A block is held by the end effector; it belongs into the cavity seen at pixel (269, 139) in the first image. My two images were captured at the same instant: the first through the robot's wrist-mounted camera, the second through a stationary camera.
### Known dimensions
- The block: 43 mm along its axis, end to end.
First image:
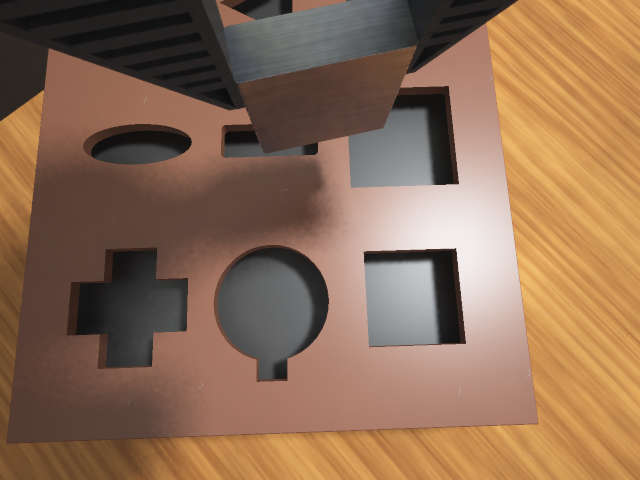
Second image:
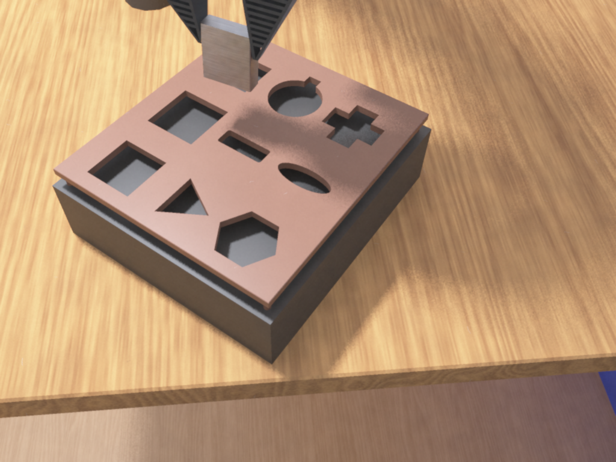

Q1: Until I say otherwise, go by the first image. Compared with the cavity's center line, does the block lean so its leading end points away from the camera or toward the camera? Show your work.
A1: If it were straight, the block would be seen about 27° from end-on
It's seen about 23° from end-on
Its tail end leans 27 - 23 = 4° toward the camera, so its leading end points away from the camera
Final answer: Away
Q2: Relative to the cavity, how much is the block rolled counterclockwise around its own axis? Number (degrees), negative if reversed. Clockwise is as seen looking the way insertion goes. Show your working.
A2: Across its leading end, its midline runs from (259, 134) to (380, 108)
Matched to the cavity, that would run from (258, 123) to (381, 119)
So it's rolled about 11° counterclockwise
Final answer: 11
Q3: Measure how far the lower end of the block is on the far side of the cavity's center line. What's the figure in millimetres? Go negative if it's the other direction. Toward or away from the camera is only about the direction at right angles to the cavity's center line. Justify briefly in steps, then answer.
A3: The first image: leading end at (320, 121), cavity at (269, 139)
The second image: leading end at (230, 80), cavity at (243, 145)
Let g be the gap along the axis, d the offset away from the first image's camera, and s the offset to the right in the first image
s ≈ 18.6 mm
In the first image it looks 1.4 mm out along the axis: 0.44 g + 0.89 d - 0.11 s = 1.4
In the second image it looks 47.5 mm out along the axis: 0.71 g - 0.58 d + 0.4 s = 47.5
Solving: g = 42.4 mm, d = -17.1 mm
Final answer: -17.1
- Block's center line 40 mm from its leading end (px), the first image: (320, 44)
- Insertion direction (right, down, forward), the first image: [0.00, 0.20, 0.98]
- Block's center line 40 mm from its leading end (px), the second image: (229, 30)
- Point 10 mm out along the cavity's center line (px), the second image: (243, 136)
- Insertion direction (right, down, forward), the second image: [-0.02, 0.61, 0.79]
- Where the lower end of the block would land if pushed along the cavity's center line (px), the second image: (234, 123)
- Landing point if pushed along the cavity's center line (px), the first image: (320, 171)
